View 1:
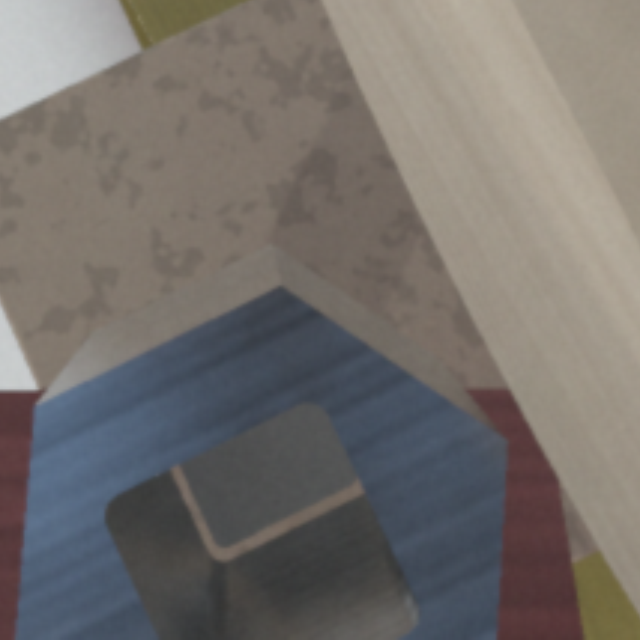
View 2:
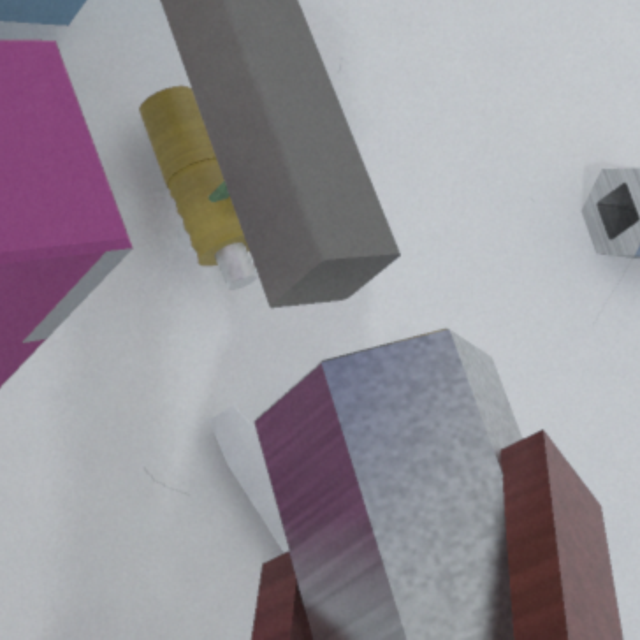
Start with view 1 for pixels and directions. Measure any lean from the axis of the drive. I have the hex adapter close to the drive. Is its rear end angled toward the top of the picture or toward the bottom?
Bottom

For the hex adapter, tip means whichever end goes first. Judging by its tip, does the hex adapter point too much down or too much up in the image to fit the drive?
up
